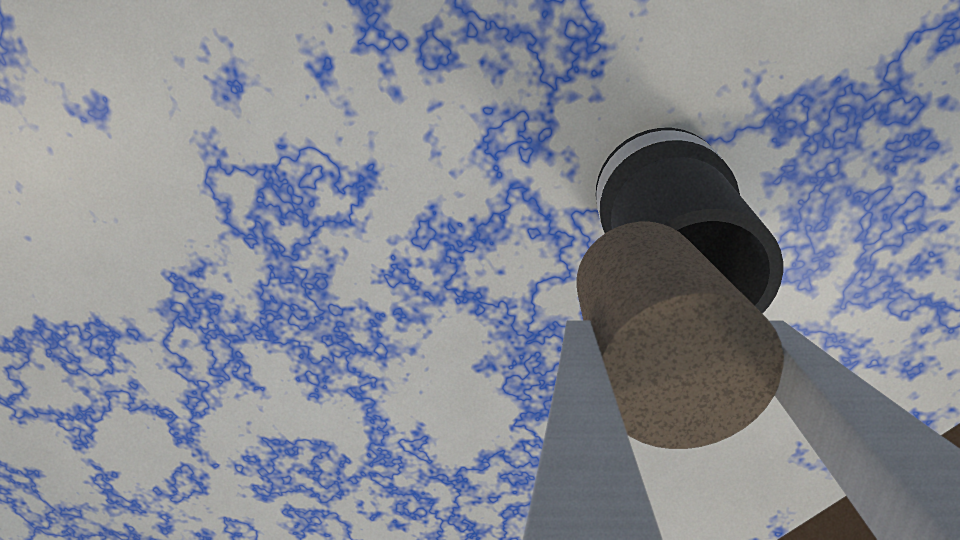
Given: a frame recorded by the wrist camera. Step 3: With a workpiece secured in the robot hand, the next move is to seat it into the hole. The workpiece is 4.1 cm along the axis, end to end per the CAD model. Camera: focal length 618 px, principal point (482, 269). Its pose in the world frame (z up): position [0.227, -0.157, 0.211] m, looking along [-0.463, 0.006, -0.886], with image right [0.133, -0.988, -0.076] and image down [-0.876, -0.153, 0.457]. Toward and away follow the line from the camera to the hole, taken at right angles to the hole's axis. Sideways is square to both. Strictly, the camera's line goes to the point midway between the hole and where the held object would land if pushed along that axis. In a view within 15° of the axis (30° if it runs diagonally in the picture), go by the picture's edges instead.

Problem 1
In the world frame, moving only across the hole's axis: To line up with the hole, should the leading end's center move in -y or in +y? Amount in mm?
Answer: -y, 19 mm
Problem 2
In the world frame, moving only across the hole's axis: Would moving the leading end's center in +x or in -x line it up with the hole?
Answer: -x
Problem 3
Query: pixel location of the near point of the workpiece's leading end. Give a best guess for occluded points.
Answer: (614, 228)
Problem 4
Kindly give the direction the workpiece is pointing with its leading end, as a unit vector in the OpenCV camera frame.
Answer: [0.00, -0.41, 0.91]
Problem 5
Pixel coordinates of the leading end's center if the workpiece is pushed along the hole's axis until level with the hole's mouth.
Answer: (632, 261)
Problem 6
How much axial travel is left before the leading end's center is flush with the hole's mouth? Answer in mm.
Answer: 10 mm
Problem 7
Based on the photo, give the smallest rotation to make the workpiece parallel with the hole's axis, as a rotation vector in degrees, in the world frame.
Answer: [-4, -4, 0]
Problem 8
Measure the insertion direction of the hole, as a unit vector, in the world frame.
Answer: [0.00, 0.00, -1.00]
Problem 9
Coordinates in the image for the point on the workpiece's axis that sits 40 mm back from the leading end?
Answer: (687, 372)
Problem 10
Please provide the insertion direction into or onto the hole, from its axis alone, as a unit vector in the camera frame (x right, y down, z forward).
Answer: [0.08, -0.46, 0.89]
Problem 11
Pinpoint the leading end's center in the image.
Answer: (637, 279)
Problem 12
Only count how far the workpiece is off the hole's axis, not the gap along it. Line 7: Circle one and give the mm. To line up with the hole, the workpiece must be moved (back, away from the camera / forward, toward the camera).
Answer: Back, away from the camera, 12 mm
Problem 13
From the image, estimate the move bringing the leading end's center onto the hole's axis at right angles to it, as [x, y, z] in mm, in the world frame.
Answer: [-1.6, -19.3, 0.0]
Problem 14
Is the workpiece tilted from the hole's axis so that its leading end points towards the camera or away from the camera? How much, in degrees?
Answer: away, 1 degree
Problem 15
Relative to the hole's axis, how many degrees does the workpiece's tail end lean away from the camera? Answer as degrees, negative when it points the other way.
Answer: -1
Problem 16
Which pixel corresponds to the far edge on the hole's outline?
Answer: (723, 326)
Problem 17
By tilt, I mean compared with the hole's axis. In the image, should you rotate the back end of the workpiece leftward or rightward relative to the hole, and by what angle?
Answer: Leftward, 5°
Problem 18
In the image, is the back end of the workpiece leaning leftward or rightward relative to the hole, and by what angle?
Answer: Rightward, 5°
